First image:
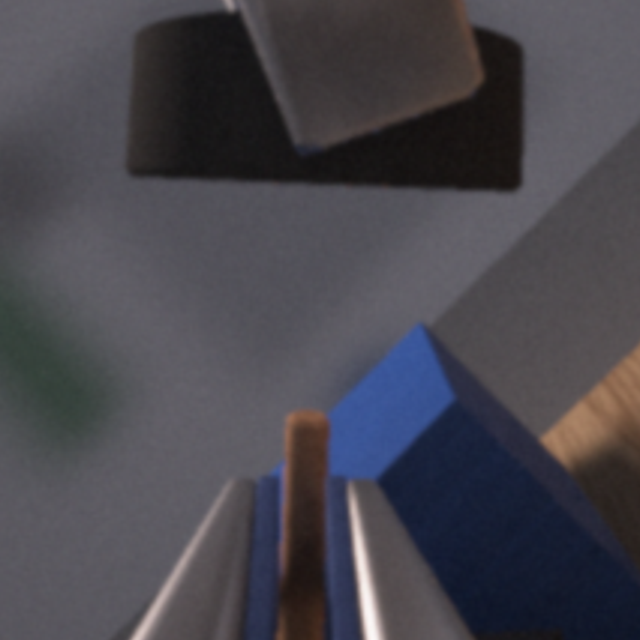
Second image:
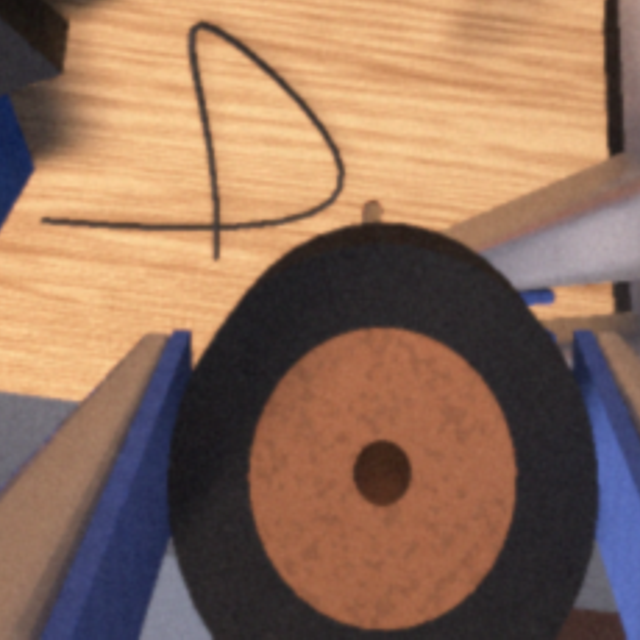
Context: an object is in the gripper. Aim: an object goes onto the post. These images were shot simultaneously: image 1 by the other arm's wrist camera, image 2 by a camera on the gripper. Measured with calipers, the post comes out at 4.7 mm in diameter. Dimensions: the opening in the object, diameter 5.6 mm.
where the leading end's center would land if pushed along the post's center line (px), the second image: [381, 336]
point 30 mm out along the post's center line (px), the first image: [318, 136]
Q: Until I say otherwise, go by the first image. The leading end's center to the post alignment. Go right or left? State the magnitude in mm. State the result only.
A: left, 0.6 mm
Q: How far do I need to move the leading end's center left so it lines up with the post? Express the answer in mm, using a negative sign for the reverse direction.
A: +0.6
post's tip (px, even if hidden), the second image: [362, 339]
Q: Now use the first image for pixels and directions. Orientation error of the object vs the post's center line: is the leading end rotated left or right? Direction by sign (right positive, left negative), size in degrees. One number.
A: 0
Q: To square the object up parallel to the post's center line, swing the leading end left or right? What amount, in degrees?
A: 0°
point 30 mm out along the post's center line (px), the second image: [354, 434]
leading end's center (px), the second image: [382, 407]
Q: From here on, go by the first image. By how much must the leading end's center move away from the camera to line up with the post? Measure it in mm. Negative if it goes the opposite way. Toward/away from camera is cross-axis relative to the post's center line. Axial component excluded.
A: +3.0
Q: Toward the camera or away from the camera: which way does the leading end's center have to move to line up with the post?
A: away
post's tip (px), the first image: [308, 415]
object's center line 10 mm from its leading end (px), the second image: [382, 450]
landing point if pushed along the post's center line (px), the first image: [313, 424]
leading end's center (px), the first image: [322, 185]
